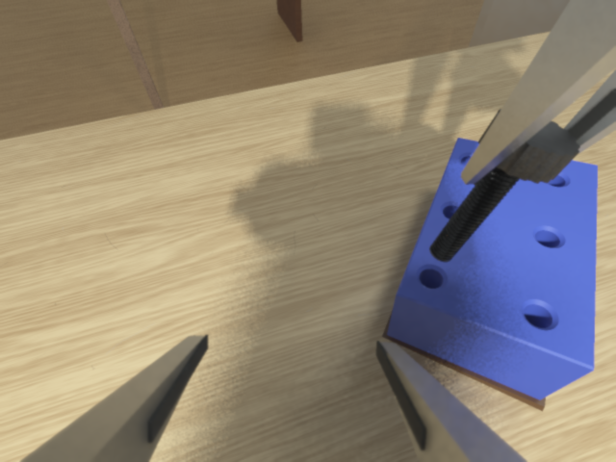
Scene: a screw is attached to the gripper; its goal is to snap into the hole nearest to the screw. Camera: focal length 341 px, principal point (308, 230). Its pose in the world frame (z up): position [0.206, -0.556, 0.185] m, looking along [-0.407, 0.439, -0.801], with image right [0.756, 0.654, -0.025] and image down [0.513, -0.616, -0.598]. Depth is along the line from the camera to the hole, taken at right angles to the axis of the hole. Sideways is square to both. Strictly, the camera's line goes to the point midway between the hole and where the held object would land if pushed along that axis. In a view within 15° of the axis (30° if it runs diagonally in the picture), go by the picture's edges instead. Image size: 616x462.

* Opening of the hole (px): (431, 276)
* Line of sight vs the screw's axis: 49°
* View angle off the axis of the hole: 34°
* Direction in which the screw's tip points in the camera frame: [-0.19, 0.65, 0.73]
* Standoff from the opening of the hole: 22 mm
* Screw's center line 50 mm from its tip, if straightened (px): (467, 176)
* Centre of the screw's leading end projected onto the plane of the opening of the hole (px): (431, 276)
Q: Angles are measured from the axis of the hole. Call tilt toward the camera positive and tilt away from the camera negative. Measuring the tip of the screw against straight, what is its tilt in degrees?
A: +11°
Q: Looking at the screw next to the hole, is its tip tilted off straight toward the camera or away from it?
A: Its tip is tilted off toward the camera.
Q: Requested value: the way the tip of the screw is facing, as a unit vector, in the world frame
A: [-0.11, -0.21, -0.97]
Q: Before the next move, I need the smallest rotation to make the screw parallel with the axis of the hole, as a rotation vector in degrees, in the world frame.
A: [13, -11, 1]
